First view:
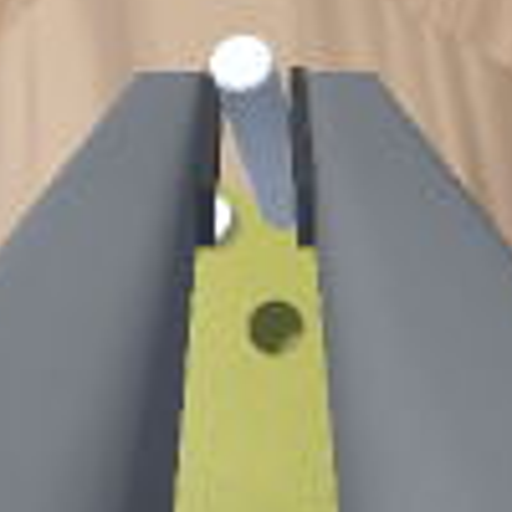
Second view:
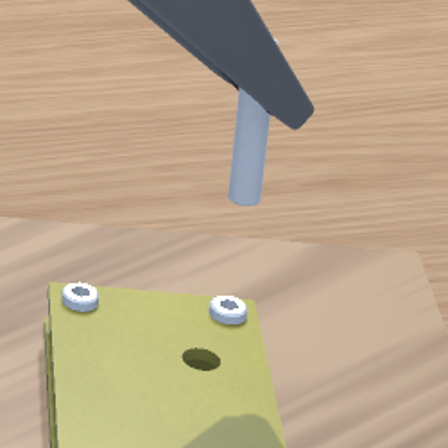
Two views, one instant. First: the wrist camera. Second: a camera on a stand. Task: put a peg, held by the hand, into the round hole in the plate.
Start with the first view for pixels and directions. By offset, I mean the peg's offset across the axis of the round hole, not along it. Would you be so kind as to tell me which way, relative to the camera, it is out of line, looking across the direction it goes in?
Away from the camera
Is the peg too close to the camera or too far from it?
Too far
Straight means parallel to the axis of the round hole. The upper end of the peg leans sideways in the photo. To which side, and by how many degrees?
Left, 4°
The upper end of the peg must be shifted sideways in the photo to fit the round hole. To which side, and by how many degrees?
Right, 4°
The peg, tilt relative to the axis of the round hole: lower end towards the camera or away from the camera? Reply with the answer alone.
Towards
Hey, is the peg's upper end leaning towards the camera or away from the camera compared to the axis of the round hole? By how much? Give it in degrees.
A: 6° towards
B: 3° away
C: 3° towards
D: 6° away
B
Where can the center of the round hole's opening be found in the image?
(275, 327)
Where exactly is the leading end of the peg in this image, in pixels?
(286, 205)
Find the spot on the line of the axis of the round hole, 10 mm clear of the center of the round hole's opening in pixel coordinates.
(270, 300)
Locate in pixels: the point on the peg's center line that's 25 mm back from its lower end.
(249, 85)
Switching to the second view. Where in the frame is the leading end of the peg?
(244, 199)
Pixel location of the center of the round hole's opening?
(201, 359)
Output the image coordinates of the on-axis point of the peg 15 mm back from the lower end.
(252, 118)
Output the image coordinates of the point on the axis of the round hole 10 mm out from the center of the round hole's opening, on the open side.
(208, 311)
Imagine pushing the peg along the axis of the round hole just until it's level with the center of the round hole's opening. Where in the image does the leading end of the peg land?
(220, 366)
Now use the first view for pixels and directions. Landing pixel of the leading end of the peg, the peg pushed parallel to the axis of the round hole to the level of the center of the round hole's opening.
(301, 314)
